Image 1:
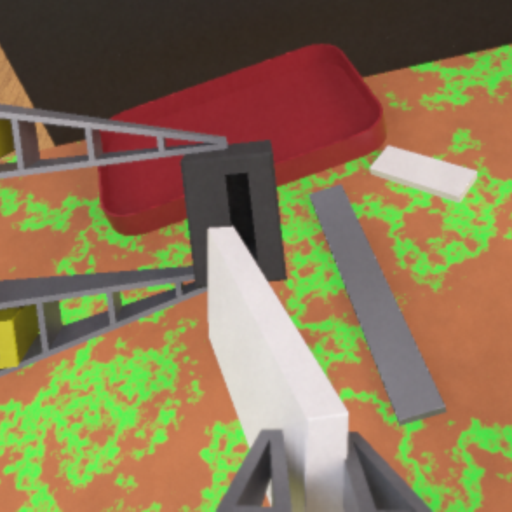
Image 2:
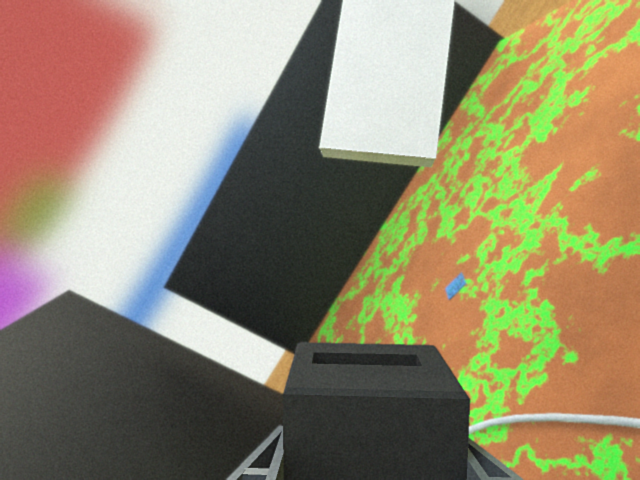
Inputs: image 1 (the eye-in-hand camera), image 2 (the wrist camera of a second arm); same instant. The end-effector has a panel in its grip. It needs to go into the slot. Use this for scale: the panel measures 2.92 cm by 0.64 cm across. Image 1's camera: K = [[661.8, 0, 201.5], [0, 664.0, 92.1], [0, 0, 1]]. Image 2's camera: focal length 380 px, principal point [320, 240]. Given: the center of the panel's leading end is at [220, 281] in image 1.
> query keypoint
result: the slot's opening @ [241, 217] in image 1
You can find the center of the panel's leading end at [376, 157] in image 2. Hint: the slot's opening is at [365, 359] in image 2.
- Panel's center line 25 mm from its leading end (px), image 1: [244, 332]
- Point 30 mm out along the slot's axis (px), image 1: [239, 243]
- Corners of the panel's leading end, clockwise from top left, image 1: [208, 228], [232, 226], [232, 332], [208, 335]
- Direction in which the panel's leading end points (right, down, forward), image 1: [-0.18, -0.17, 0.97]
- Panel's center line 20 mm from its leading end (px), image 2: [386, 86]
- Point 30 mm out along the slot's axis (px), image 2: [367, 255]
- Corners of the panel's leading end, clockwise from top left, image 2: [319, 147], [435, 158], [431, 167], [322, 157]
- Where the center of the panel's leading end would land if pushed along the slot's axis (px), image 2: [372, 366]
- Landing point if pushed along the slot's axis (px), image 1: [228, 223]
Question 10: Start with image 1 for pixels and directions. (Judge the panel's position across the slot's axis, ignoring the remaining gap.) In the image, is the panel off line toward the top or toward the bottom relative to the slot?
Toward the bottom
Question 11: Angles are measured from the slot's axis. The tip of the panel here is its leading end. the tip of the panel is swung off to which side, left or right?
left
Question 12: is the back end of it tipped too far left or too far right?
right
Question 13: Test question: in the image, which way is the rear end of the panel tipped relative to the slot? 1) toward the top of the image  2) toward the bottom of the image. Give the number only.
2
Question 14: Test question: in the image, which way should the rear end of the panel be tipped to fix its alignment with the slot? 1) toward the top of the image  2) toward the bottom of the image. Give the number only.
1
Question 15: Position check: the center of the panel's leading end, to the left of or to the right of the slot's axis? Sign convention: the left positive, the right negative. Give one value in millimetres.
+4.3
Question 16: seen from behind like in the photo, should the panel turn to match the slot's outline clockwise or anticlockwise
anticlockwise
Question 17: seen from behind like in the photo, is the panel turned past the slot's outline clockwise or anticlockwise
clockwise
